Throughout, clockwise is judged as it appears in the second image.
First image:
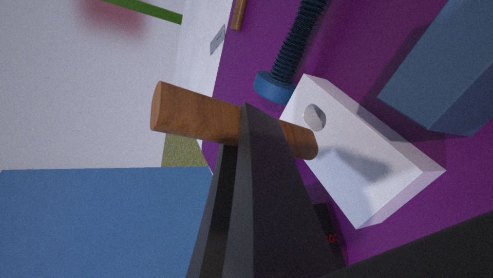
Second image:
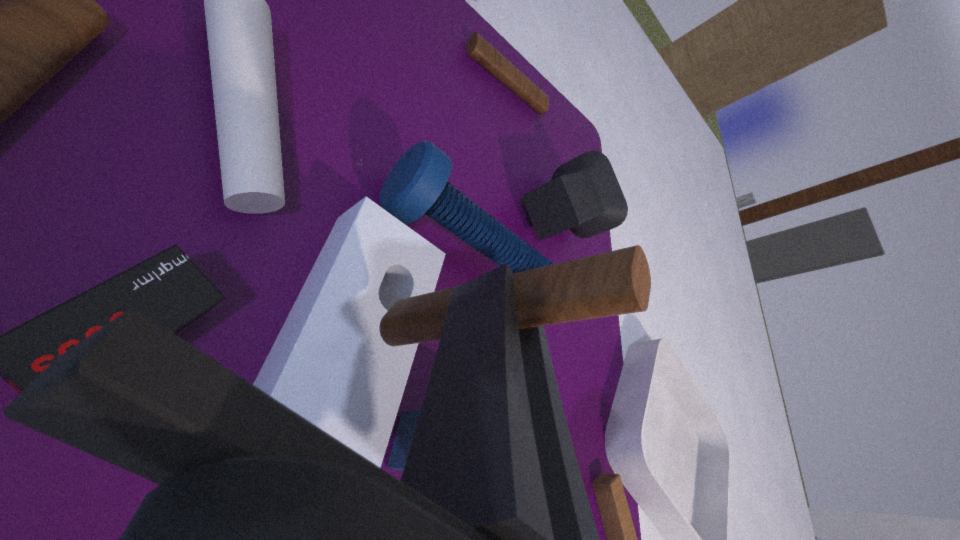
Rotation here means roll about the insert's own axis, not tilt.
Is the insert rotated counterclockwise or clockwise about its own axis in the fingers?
clockwise

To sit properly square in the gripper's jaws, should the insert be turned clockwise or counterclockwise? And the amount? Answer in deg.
13 degrees counterclockwise

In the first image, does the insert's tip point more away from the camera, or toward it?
away
